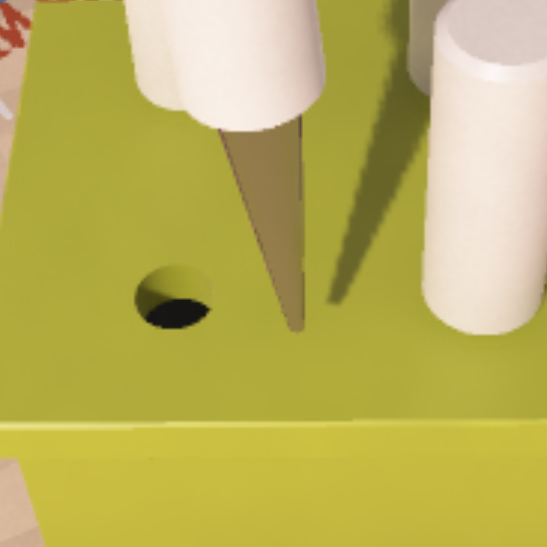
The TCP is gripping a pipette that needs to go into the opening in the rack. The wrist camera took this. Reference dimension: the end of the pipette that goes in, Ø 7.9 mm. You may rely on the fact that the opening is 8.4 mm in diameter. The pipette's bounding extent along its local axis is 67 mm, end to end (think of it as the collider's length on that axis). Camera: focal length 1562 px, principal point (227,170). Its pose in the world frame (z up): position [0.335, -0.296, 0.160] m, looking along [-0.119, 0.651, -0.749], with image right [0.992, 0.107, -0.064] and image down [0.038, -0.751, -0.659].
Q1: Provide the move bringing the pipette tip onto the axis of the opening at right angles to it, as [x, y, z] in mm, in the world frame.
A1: [-13.6, 8.5, 0.0]

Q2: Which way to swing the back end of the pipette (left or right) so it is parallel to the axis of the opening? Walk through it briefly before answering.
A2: Lower end at (296,326)
30 mm back along its center line: (253,87)
If it were straight, that would be at (285,110)
The difference has a component of 28.1 px left
At about 12.19 px/mm, that's 28.1 / 12.19 = 2.3 mm
Its back end leans asin(2.3 / 30) = 4° that way, so its lower end points right
So: Right

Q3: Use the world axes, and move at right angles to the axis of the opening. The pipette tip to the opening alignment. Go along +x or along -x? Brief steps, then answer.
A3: Move right ≈ -11.8 mm, along [0.98, 0.19, 0.00]
Move farther from the camera ≈ 10.8 mm, along [-0.19, 0.98, 0.00]
x: -11.8 × 0.98 + 10.8 × -0.19 = -13.6 mm
So: -x

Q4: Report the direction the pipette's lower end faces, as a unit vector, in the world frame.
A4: [0.10, -0.09, -0.99]

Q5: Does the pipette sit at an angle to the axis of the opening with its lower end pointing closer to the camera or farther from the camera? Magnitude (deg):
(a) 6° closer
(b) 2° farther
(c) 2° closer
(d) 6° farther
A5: a

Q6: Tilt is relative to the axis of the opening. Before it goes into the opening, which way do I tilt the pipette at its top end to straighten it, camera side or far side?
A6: Camera side

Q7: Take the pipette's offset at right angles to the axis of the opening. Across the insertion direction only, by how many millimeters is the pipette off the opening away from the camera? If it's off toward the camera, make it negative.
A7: -10.8 mm

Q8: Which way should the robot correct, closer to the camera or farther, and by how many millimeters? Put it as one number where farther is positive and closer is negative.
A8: +10.8 mm

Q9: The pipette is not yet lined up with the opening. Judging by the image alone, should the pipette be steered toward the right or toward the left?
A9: Toward the left
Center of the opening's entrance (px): (174,296)
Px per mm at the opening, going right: 9.6
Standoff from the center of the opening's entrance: 7.6 mm
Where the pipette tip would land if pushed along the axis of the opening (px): (299,371)
